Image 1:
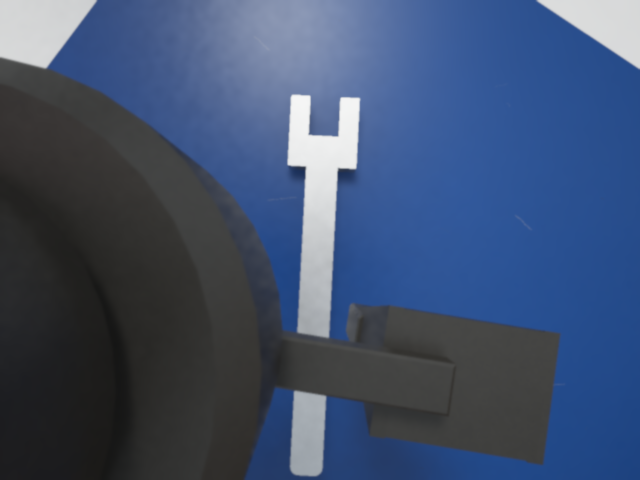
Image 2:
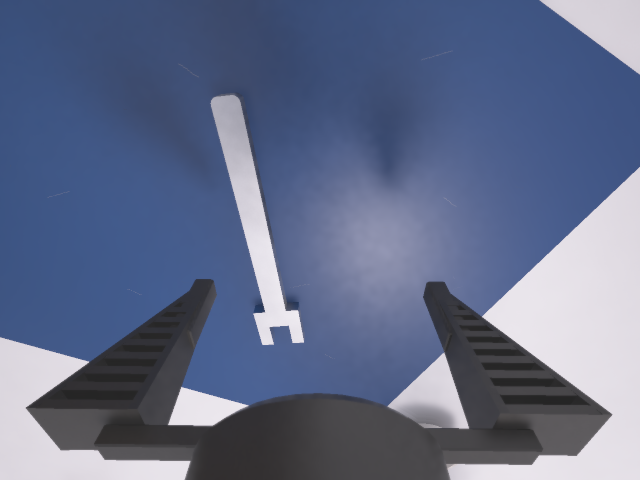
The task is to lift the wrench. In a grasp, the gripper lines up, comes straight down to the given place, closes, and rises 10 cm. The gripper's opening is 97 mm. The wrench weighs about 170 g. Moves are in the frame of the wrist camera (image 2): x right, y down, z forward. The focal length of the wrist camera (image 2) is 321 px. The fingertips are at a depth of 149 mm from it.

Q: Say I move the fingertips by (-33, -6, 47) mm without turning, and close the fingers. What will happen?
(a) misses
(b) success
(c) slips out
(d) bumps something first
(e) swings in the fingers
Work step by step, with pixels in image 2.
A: Open fingertips: (187, 266) and (345, 268)
Their height above the table: 11 mm
Way in: clear.
Between the pads: nothing. They close 3 mm short of it.
Answer: a
